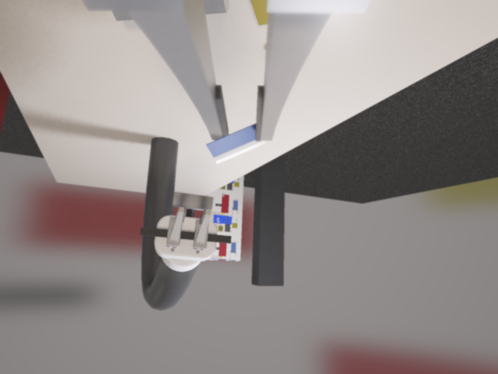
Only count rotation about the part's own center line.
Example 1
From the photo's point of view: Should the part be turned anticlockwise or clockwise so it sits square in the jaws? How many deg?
clockwise, 23°
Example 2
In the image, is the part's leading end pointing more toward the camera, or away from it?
away
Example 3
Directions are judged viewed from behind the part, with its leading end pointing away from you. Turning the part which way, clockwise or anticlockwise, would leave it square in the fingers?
clockwise
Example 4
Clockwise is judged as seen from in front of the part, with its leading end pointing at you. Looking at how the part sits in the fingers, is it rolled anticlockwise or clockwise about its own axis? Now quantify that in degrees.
clockwise, 23°
